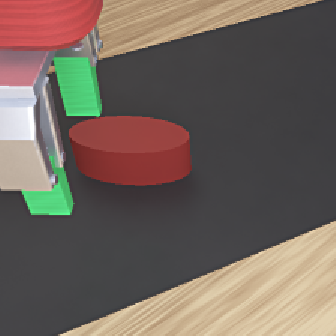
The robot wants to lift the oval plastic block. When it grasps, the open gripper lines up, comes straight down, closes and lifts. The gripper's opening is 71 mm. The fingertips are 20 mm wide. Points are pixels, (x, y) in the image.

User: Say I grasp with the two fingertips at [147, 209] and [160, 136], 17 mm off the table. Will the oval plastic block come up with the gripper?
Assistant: No.
